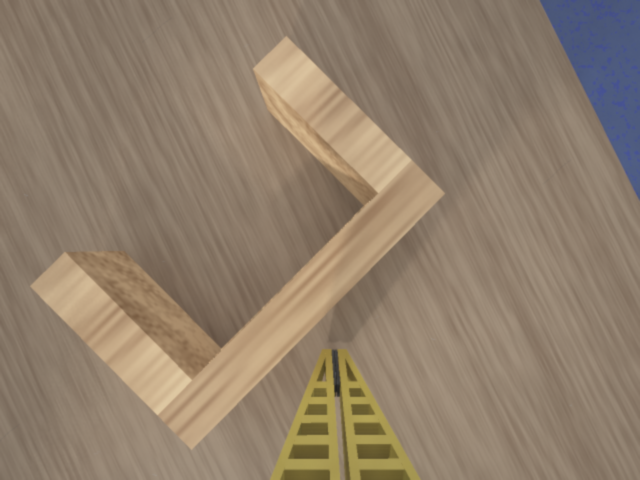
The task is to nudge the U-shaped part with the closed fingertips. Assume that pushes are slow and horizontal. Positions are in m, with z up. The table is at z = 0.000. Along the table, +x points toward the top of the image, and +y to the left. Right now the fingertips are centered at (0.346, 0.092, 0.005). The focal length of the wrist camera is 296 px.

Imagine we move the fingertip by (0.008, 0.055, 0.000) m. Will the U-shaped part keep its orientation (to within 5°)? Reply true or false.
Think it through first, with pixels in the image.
The push goes from (334, 355) to (219, 338).
In the image, it goes mostly left.
The center of mass is at (270, 260). Projected to the push's height, it's at (274, 259).
The push's line passes below the center of mass.
Pushing left, below the center of mass, turns it clockwise.
Answer: false
